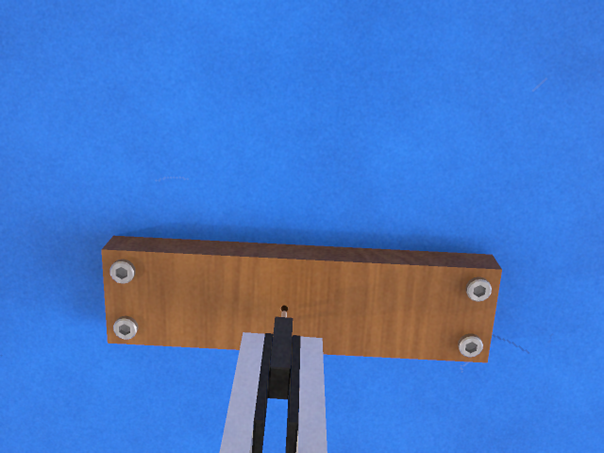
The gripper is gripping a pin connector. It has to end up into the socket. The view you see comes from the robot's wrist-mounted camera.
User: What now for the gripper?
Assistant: It's lined up and straight, so slide it straight in.
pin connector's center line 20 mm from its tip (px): (280, 358)
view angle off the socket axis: 27 degrees
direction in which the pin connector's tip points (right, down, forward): [0.01, -0.32, 0.95]
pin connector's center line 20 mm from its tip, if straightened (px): (279, 359)
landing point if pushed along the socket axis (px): (284, 314)
